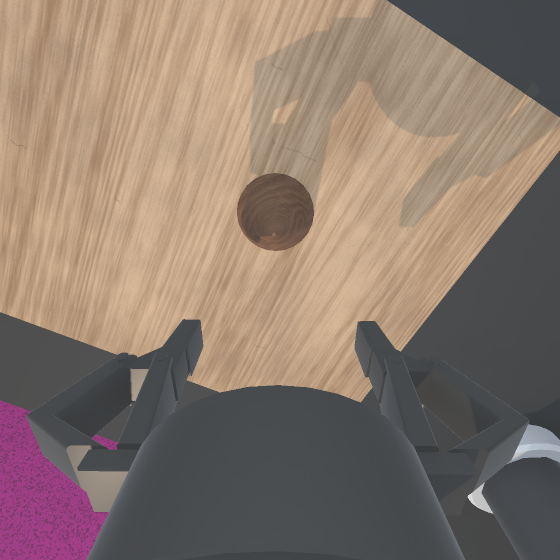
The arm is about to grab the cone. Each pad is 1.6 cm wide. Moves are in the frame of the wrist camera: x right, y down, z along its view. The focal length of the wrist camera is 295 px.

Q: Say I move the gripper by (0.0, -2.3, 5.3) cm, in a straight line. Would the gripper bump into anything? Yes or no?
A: Yes

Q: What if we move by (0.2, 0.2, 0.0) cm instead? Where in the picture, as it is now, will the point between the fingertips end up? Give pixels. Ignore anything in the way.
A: (282, 337)

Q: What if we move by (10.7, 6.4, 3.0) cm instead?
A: (455, 431)
